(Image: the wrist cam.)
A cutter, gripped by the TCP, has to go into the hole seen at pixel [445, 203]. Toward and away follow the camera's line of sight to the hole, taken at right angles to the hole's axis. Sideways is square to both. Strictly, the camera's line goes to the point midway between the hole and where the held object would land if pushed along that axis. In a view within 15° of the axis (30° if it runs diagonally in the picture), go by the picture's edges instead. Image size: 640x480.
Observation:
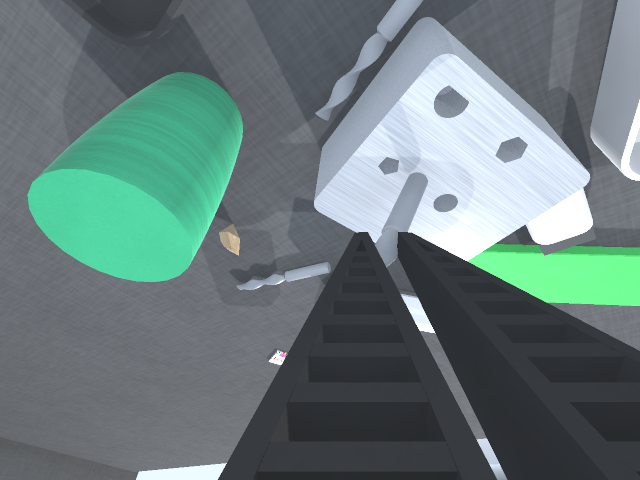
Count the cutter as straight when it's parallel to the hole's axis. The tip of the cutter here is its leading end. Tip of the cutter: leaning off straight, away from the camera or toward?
Away

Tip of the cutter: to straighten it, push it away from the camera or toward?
Toward

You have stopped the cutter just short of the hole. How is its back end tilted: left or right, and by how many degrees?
Left, 19°

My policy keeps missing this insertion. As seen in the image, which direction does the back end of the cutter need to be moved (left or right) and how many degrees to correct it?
Right, 19 degrees

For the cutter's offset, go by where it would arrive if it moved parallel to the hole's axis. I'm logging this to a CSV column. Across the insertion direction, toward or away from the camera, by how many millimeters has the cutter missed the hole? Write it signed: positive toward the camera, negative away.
15.8

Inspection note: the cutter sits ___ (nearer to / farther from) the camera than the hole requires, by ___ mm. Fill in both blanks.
Nearer to, 15.8 mm

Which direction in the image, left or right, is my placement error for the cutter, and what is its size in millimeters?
Left, 7.3 mm

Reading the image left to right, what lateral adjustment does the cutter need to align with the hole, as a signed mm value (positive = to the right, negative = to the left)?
+7.3 mm

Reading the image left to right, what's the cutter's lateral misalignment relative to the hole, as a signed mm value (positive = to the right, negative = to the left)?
-7.3 mm
